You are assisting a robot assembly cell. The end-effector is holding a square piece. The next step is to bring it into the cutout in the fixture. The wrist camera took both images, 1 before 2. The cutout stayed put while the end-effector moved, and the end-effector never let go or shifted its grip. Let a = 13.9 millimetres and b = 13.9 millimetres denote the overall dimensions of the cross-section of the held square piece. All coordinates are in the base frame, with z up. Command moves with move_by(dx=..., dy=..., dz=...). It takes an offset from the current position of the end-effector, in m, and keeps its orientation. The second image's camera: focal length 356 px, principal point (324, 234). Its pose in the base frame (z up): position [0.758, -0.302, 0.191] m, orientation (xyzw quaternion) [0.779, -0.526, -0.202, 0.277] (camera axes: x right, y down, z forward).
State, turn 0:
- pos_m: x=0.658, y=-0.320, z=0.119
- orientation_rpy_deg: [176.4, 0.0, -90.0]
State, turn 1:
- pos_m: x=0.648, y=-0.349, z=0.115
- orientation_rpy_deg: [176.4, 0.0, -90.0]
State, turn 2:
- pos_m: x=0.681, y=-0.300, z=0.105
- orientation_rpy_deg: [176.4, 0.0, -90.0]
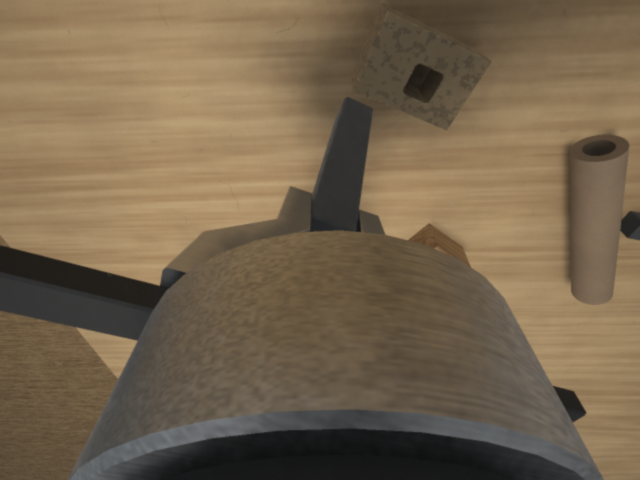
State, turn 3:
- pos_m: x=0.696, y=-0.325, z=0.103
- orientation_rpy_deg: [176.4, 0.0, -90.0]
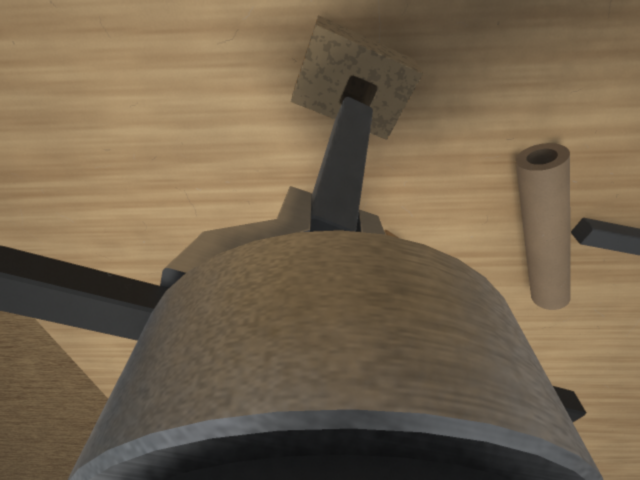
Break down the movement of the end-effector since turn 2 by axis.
x=0.015, y=-0.025, z=-0.002

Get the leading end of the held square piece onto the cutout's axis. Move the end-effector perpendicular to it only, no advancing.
move_by(dx=0.006, dy=0.000, dz=0.000)

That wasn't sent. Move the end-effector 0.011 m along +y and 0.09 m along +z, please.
move_by(dx=0.000, dy=0.011, dz=0.090)
